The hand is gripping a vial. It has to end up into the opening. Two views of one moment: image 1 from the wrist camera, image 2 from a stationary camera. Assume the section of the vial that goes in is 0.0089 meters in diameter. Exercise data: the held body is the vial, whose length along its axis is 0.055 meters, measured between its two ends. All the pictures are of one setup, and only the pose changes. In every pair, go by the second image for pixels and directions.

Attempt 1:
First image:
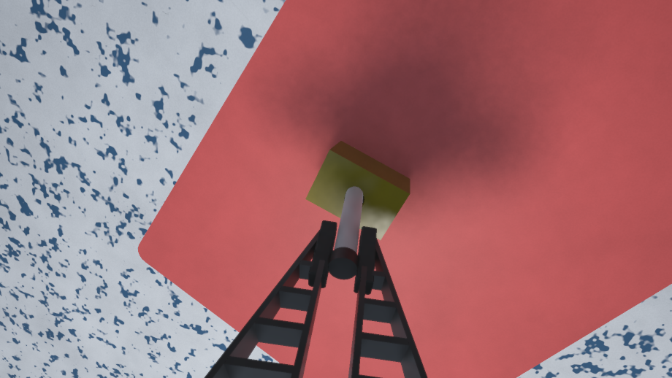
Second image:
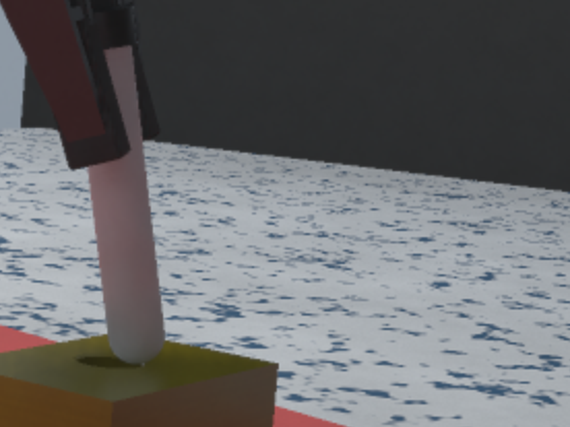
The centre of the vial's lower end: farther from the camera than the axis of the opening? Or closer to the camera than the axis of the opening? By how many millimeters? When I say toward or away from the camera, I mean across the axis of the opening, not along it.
1.0 mm closer
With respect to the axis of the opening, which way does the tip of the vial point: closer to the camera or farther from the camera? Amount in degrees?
4° farther
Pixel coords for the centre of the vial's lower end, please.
[139, 362]
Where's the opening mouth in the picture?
[109, 360]
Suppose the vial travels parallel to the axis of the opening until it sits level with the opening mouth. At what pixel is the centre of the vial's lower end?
[139, 364]

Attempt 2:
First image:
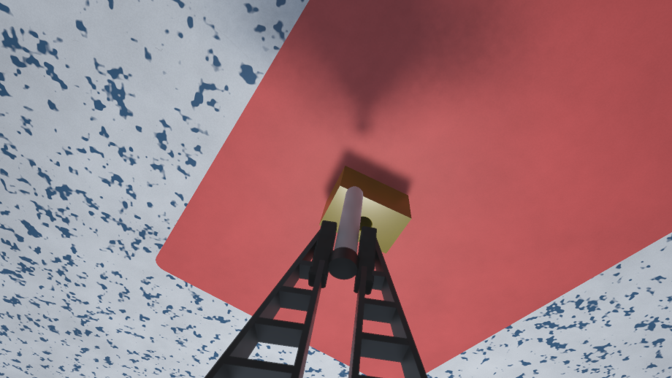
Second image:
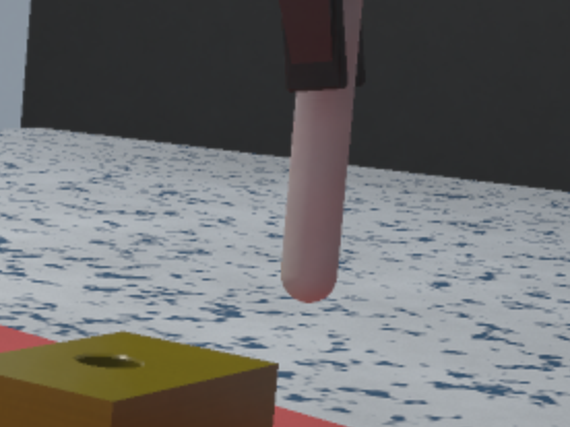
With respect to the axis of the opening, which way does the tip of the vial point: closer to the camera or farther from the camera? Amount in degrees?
0°
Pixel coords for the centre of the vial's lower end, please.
[306, 302]
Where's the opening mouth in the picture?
[109, 360]
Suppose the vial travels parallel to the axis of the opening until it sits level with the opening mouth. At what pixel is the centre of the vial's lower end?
[299, 377]

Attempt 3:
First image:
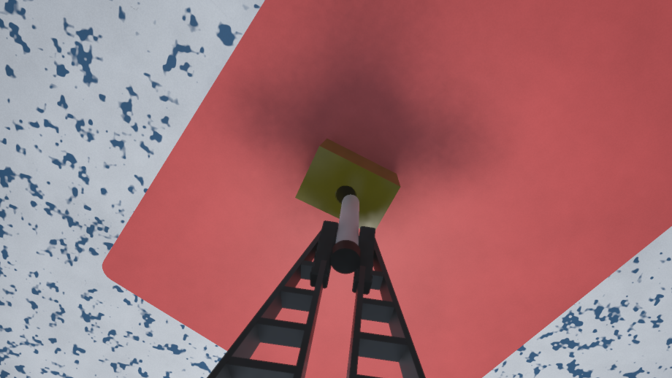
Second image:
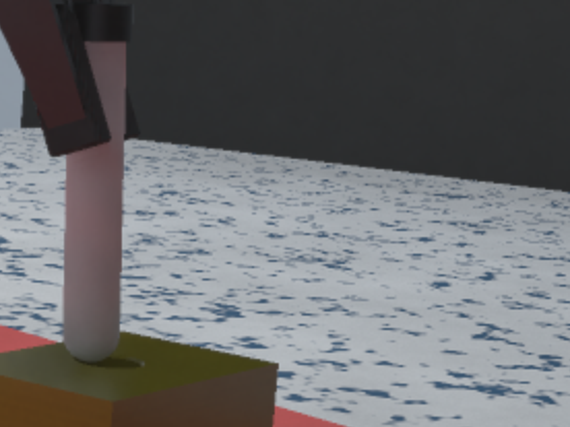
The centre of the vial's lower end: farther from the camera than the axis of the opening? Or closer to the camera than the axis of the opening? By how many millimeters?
2.4 mm closer
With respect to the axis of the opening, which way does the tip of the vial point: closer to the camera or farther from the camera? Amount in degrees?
1° farther
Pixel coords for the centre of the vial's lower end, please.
[90, 361]
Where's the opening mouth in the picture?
[109, 360]
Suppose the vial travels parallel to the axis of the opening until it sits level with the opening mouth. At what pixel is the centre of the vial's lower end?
[90, 362]

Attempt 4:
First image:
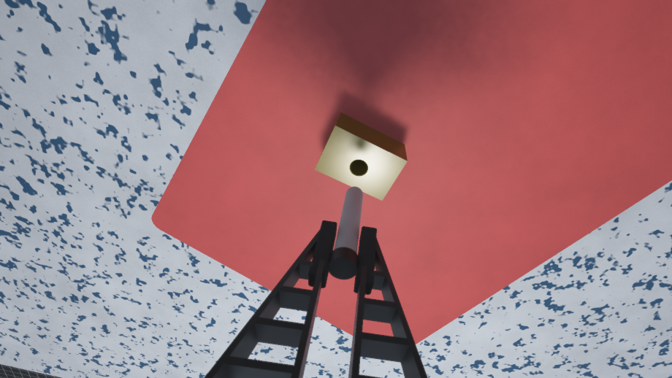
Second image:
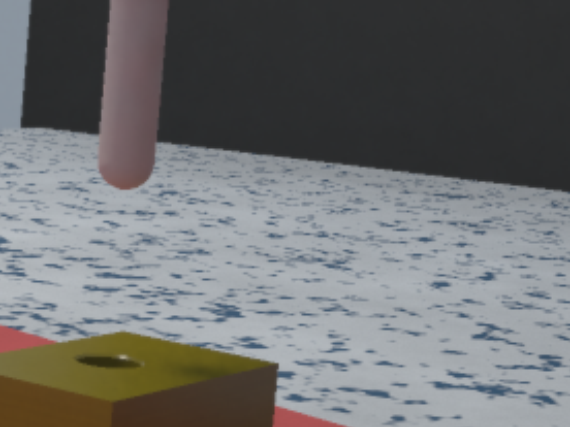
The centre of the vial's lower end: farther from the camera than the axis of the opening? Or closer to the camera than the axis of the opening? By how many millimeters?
0.0 mm
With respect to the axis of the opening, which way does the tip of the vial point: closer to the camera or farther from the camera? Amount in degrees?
0°
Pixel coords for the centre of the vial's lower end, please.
[123, 189]
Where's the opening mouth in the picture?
[109, 360]
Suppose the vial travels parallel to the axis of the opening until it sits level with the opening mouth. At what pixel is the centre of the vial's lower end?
[109, 360]

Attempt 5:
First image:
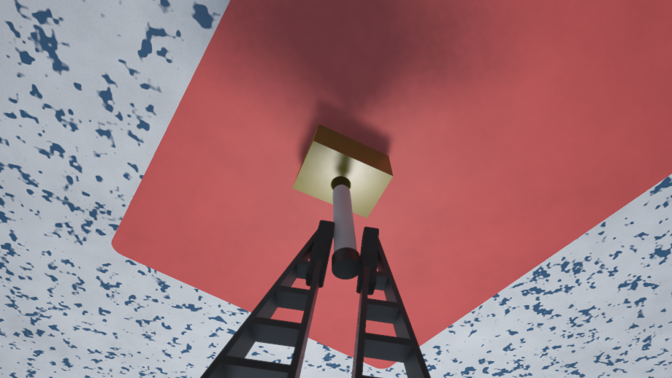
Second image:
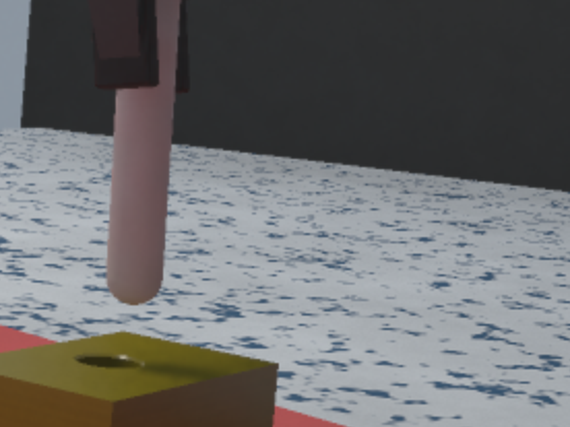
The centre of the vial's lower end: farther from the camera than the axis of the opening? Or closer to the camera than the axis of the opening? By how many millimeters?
1.2 mm closer
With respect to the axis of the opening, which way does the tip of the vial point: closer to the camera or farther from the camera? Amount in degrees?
4° farther
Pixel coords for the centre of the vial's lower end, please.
[132, 303]
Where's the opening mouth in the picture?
[109, 360]
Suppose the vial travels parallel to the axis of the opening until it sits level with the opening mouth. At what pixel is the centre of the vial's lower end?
[127, 363]

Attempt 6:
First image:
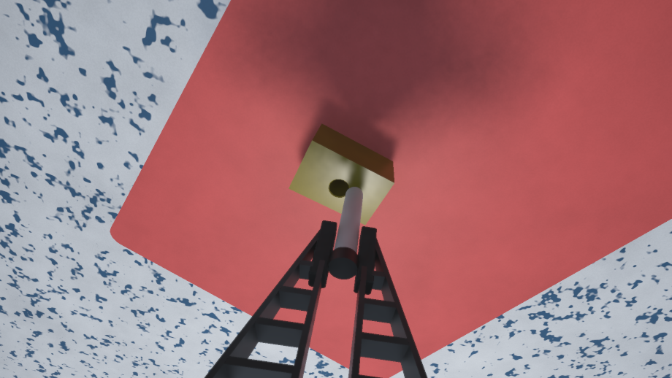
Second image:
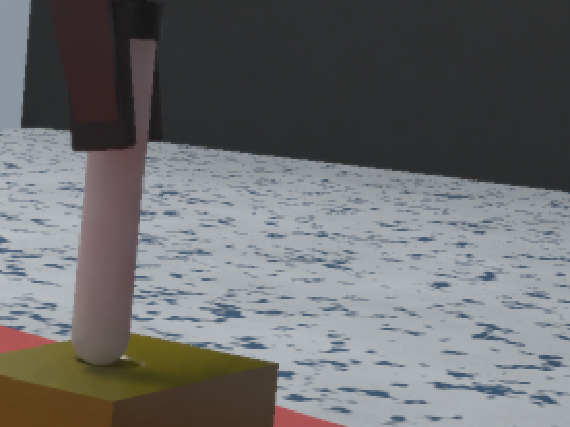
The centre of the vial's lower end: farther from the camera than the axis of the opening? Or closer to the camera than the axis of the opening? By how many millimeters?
8.3 mm closer
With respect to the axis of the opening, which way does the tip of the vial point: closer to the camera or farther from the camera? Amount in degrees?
0°
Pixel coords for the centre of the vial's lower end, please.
[98, 364]
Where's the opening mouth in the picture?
[109, 360]
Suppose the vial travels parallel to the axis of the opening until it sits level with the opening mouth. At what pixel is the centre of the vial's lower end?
[97, 370]
